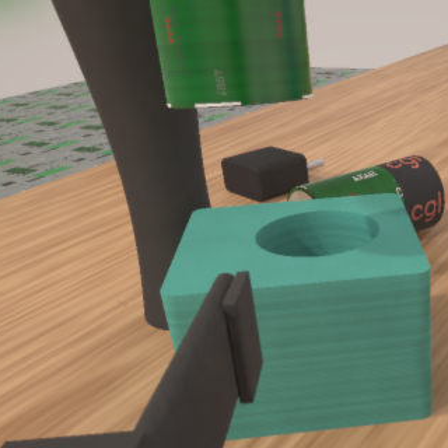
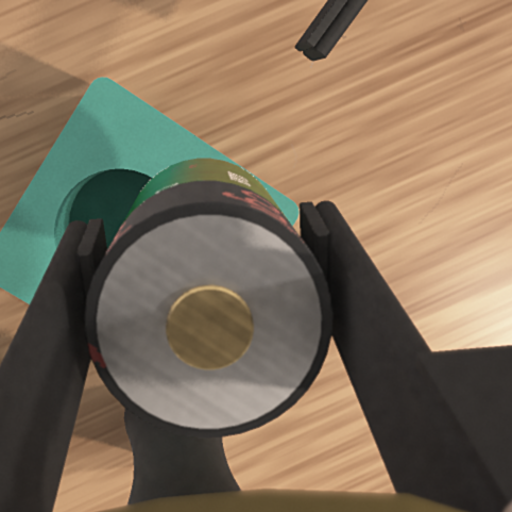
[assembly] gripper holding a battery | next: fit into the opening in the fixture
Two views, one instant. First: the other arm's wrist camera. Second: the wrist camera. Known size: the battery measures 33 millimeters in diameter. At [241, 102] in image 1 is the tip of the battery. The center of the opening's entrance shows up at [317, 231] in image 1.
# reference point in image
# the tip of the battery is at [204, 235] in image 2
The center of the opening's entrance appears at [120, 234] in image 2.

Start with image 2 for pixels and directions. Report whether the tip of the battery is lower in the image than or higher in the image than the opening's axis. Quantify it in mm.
Higher, 3.4 mm
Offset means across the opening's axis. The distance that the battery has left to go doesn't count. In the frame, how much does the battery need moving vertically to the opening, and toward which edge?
3.4 mm, toward the bottom edge
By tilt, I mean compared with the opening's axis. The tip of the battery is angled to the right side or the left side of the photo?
It is angled to the right side.
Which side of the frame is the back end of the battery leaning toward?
Left
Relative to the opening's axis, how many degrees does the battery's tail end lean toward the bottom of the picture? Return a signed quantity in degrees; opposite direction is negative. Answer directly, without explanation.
6
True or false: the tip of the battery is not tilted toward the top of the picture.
False
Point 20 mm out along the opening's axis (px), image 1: [310, 160]
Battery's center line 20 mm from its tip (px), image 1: [229, 6]
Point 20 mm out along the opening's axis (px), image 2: [118, 242]
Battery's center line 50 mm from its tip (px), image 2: [208, 302]
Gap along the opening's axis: 38.3 mm
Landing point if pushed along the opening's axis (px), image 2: [192, 221]
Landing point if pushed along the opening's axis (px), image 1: [264, 255]
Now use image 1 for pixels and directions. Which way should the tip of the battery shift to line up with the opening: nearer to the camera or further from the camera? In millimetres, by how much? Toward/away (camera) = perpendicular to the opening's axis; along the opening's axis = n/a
Further, 12.6 mm
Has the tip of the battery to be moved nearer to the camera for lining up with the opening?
No
